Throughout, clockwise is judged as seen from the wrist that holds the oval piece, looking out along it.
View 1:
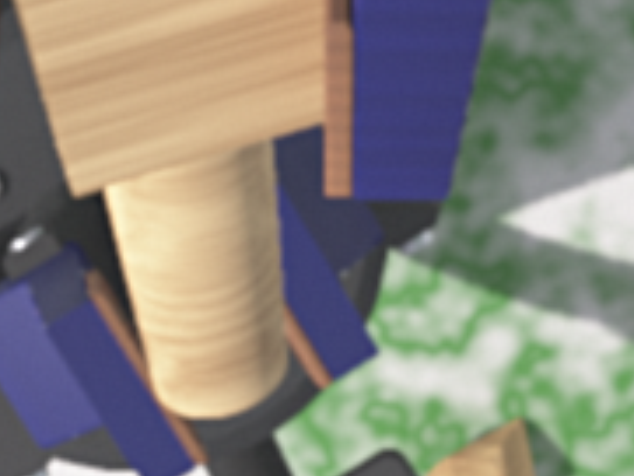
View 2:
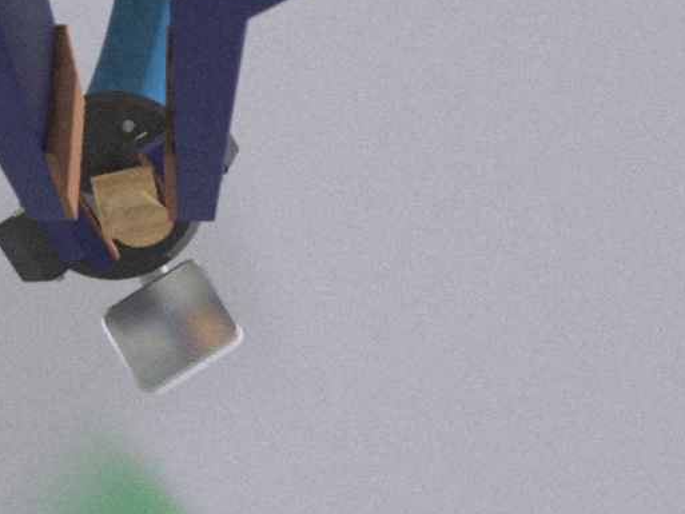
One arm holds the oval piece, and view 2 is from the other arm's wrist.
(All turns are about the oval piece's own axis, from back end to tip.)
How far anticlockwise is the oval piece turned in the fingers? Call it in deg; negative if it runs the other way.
18.9

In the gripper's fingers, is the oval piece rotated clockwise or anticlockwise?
Anticlockwise

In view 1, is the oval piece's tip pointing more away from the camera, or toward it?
Away
